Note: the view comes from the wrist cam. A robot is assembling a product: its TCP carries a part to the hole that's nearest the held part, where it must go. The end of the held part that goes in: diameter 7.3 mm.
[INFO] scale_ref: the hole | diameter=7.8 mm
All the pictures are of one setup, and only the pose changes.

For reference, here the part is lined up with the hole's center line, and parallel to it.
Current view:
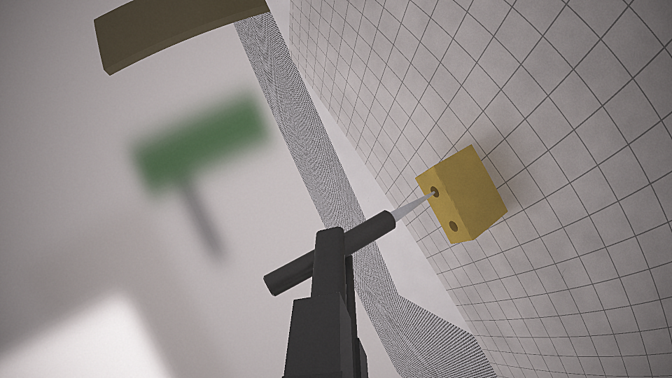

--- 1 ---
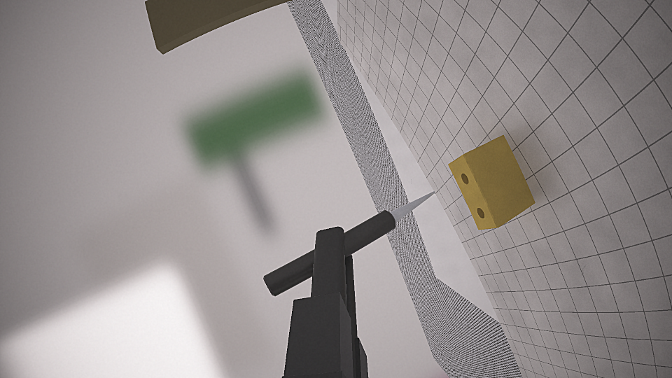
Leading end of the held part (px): (434, 192)
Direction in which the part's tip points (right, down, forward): [0.85, -0.43, 0.30]

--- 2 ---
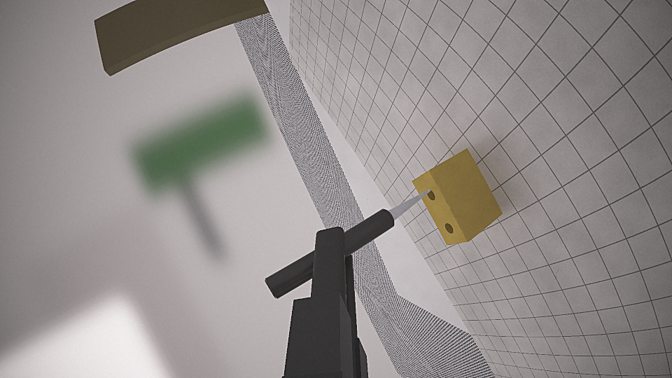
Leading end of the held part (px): (430, 189)
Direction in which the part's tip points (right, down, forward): [0.83, -0.45, 0.34]

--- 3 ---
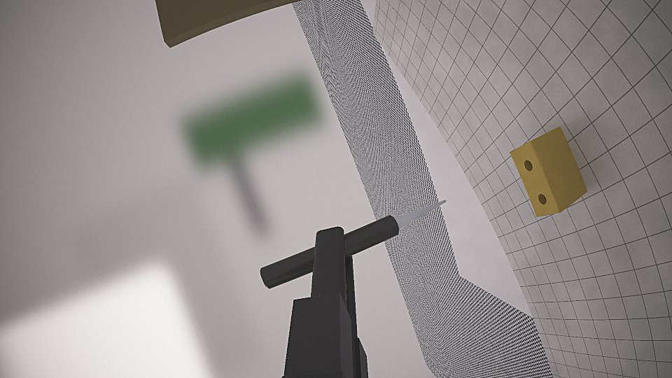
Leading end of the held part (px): (445, 200)
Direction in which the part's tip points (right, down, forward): [0.92, -0.36, 0.16]

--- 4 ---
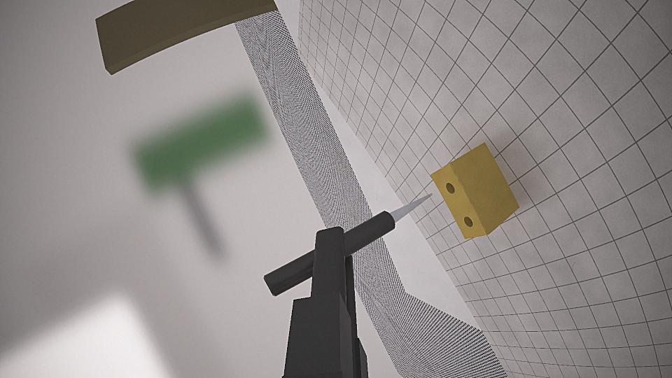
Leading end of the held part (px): (431, 194)
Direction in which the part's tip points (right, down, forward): [0.84, -0.41, 0.34]

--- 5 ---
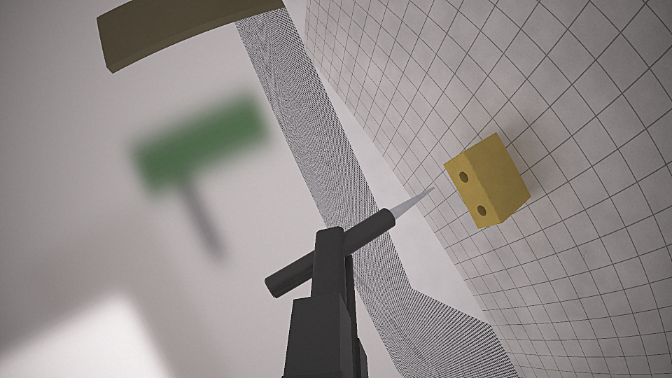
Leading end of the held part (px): (433, 187)
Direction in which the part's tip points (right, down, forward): [0.84, -0.47, 0.27]

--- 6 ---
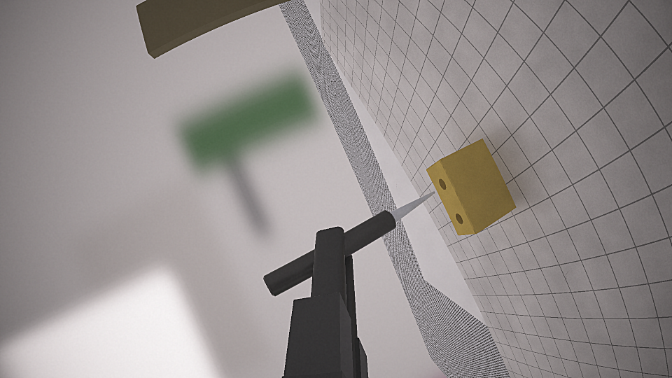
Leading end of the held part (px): (434, 192)
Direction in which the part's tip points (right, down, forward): [0.85, -0.43, 0.30]
